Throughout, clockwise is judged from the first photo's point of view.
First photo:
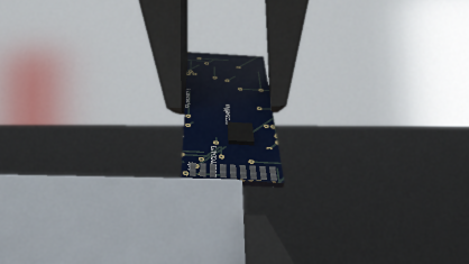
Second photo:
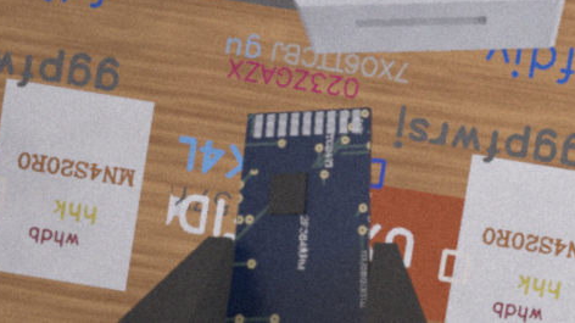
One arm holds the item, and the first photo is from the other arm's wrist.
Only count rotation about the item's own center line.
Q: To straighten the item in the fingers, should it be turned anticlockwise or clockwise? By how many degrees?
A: anticlockwise, 8°
